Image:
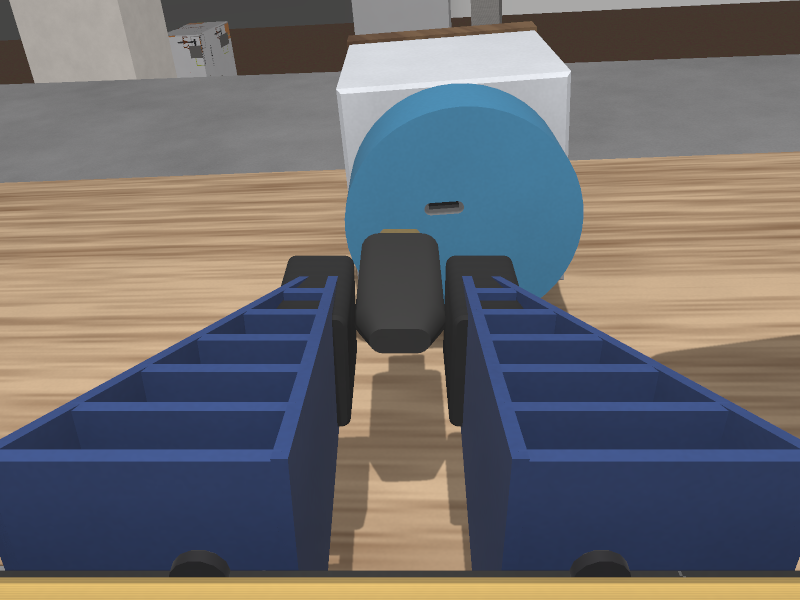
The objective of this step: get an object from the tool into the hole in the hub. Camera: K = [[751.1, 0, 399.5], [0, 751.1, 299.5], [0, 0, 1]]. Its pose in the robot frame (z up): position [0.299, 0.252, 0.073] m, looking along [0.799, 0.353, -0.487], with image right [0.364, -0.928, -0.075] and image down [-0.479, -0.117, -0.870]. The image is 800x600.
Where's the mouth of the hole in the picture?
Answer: (444, 208)
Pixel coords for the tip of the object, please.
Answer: (400, 233)
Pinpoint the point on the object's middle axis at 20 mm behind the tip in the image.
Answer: (400, 279)
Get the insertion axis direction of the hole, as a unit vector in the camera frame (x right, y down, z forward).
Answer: [0.00, -0.49, 0.87]
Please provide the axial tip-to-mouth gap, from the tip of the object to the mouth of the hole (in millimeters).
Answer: 12
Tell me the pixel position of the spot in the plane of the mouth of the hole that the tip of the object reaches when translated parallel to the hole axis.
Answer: (399, 212)
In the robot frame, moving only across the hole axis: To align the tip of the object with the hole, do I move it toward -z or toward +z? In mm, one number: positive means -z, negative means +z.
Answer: 0
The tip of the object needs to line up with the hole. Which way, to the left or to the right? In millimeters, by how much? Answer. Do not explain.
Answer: 10 mm right
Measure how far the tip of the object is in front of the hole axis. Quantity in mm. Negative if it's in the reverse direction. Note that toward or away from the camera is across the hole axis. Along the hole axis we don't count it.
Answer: 0
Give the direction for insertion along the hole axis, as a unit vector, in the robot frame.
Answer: [0.93, 0.37, 0.00]
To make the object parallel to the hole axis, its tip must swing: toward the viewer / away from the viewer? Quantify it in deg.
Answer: 0°
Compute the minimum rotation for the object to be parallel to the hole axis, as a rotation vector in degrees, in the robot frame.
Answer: [0, 0, 0]
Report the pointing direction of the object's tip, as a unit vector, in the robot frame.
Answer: [0.93, 0.36, 0.01]
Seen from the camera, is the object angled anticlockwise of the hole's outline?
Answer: No
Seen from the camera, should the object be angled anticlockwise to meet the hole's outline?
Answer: Yes
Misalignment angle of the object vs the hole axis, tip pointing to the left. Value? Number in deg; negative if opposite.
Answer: 0
